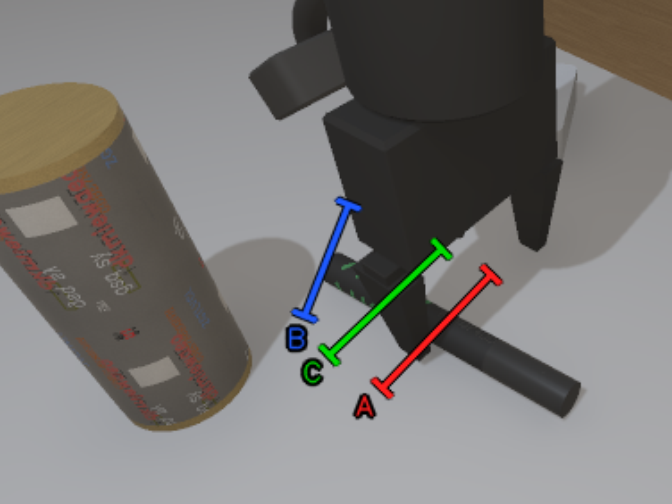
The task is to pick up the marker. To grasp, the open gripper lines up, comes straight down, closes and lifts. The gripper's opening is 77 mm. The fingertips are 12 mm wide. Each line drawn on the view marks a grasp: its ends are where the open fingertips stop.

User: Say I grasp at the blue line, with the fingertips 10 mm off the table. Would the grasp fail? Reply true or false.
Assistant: true
